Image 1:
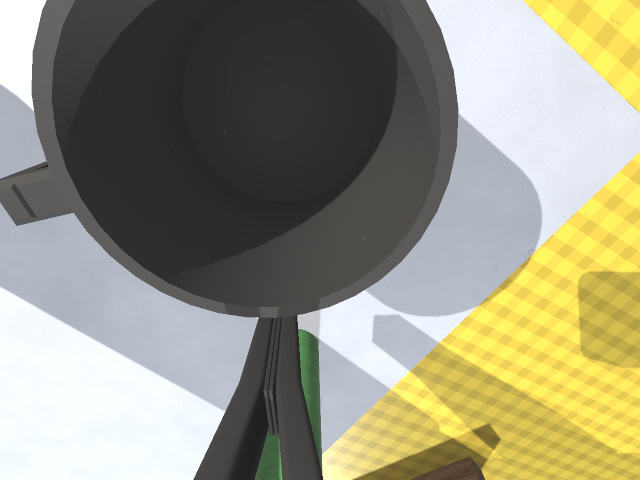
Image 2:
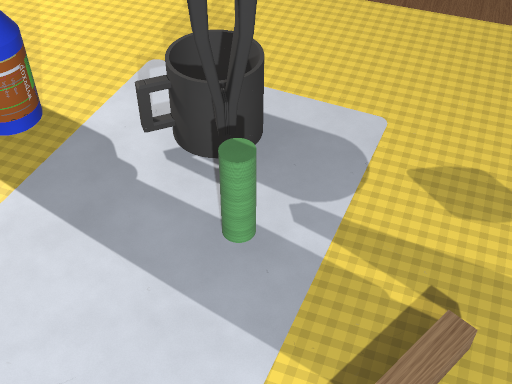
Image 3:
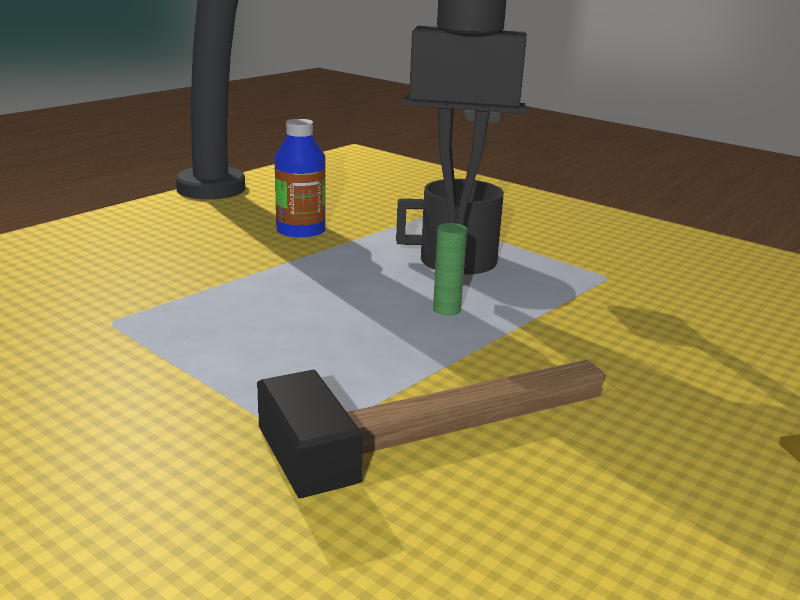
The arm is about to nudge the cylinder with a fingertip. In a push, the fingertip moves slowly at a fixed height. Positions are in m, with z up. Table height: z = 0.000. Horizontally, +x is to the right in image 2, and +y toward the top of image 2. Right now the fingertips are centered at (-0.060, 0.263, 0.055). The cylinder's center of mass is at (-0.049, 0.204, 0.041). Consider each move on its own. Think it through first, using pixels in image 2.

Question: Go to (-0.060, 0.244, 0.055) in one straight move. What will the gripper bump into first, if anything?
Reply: Path of the gripper's tip: (225, 128) to (224, 143)
Height above the table: 0.055 m to 0.055 m
Nothing is in the way.
Answer: Nothing

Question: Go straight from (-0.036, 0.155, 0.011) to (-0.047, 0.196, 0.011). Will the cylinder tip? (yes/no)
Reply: Center of mass: (238, 192)
Path: (254, 270) to (241, 228)
The push is 0.011 m up, and the edge of the base is 0.013 m past the center of mass.
Tipping takes table friction over about 1.2, and most tables have less.
Answer: no

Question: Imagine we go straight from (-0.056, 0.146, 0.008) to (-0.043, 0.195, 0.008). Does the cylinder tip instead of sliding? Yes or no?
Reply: Center of mass: (238, 192)
Path: (227, 282) to (246, 231)
The push is 0.008 m up, and the edge of the base is 0.013 m past the center of mass.
Tipping takes table friction over about 1.6, and most tables have less.
Answer: No
